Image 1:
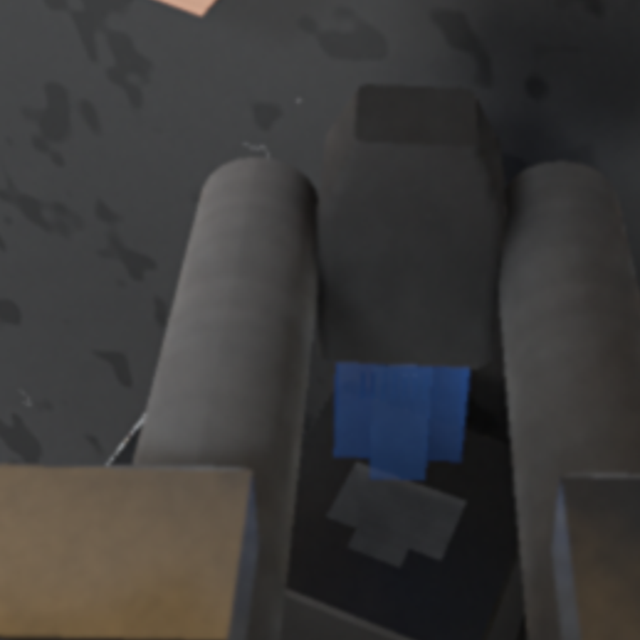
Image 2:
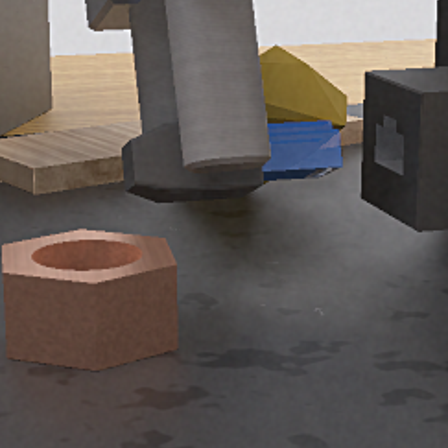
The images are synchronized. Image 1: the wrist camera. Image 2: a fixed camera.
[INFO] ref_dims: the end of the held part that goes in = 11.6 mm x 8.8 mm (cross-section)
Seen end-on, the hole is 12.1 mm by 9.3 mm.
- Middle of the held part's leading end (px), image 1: (397, 431)
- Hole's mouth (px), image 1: (396, 509)
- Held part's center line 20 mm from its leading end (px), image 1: (406, 274)
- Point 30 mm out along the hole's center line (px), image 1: (398, 282)
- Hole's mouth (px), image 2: (389, 149)
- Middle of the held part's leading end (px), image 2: (331, 153)
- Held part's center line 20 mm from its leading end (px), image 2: (222, 160)
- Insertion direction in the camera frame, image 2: [0.96, -0.09, 0.27]
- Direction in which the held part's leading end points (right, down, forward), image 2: [0.97, -0.08, 0.24]
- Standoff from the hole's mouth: 11 mm
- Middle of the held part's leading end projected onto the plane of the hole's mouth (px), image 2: (389, 149)
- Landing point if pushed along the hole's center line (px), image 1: (397, 508)
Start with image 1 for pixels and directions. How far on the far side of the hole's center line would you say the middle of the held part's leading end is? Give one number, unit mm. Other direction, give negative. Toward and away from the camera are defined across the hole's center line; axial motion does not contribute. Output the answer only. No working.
0
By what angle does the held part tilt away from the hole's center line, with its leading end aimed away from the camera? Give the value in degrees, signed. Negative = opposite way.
1
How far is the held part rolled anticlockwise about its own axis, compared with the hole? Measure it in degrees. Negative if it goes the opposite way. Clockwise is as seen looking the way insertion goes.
22
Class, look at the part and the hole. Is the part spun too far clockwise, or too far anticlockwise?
anticlockwise
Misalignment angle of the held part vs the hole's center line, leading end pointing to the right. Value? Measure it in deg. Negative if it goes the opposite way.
-2
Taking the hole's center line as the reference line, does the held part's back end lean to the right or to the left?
Right
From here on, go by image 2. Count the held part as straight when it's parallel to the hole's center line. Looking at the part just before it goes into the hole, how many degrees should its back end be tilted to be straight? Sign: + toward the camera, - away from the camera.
+2°
